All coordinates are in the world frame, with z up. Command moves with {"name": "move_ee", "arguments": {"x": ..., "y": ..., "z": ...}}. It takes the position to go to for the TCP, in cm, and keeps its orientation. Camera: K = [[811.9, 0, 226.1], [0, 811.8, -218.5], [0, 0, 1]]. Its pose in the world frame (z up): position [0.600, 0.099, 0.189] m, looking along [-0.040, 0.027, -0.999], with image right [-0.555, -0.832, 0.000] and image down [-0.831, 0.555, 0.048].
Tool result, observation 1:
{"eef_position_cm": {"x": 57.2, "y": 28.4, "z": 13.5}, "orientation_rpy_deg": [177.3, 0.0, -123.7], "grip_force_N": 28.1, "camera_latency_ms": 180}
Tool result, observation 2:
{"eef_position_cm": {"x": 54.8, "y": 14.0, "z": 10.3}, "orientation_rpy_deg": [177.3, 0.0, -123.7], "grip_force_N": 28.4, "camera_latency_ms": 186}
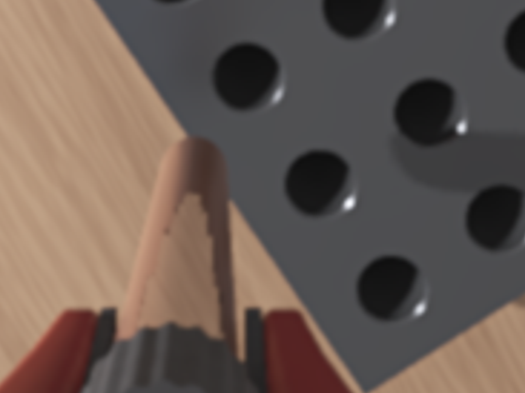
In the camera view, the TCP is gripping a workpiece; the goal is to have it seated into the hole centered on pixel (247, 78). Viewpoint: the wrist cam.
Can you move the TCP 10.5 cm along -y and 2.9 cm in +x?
{"name": "move_ee", "arguments": {"x": 57.7, "y": 3.5, "z": 10.3}}
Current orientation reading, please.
[177.3, 0.0, -123.7]
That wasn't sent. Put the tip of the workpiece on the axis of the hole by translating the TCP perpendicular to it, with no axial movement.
{"name": "move_ee", "arguments": {"x": 54.9, "y": 12.6, "z": 10.3}}
